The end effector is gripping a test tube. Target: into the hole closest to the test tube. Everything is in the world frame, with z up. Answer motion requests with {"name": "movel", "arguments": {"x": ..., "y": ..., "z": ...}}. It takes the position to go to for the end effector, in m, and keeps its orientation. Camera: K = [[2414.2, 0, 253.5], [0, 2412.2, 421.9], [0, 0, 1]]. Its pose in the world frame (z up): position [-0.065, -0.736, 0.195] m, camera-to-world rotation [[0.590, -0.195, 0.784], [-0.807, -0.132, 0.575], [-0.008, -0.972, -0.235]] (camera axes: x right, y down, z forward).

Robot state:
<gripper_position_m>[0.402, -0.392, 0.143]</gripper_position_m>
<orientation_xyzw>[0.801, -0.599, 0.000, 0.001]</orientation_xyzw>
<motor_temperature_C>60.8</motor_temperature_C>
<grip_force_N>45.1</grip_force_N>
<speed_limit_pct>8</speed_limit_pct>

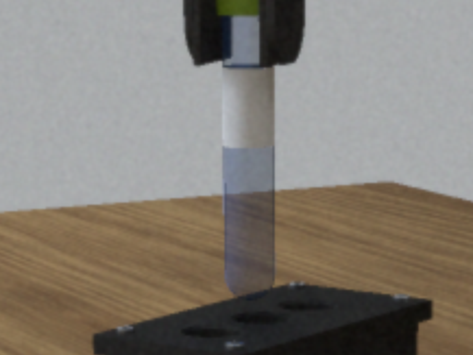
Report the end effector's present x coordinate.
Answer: 0.402 m

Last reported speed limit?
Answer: 8%
